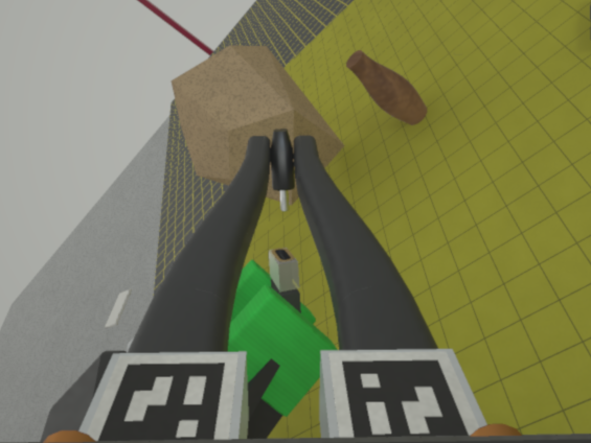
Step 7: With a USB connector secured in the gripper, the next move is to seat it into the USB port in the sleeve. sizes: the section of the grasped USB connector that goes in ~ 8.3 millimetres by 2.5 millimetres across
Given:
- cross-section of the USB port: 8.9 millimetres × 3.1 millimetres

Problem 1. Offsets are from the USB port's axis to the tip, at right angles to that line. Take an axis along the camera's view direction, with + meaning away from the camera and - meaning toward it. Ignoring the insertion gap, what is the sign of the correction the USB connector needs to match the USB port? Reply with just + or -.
-
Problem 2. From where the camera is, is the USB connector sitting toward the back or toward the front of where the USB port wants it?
back
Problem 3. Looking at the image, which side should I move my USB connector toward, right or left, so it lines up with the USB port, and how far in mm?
Left, 1.6 mm
